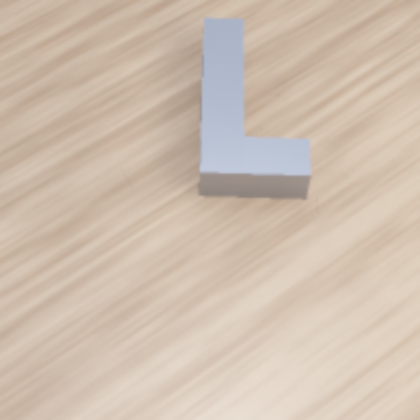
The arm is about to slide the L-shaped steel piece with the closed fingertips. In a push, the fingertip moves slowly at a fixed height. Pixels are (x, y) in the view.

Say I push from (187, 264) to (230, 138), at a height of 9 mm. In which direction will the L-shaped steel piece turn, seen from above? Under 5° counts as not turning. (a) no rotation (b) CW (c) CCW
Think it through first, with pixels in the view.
In the view, it goes mostly up.
The center of mass is at (234, 119).
The push's line passes through the center of mass.
Pushing up, through the center of mass, slides it with almost no turn.
Answer: a
